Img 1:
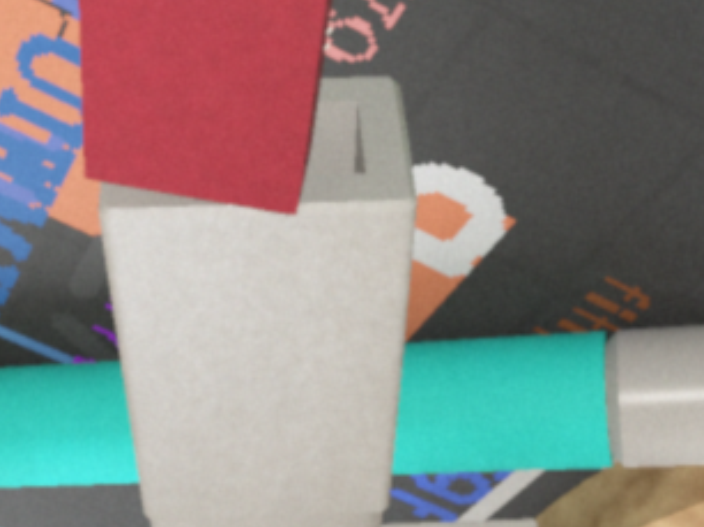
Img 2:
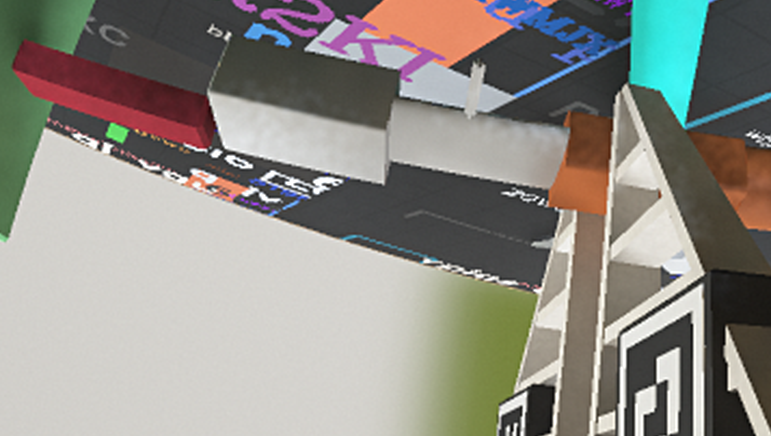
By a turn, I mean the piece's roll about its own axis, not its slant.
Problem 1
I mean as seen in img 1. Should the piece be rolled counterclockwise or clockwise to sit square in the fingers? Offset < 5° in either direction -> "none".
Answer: none
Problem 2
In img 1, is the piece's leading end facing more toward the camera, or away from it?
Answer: Toward
